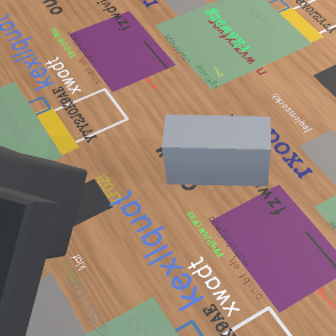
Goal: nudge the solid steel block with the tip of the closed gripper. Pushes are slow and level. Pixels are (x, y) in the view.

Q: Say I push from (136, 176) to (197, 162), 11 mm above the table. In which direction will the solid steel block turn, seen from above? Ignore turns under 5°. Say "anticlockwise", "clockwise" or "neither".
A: neither
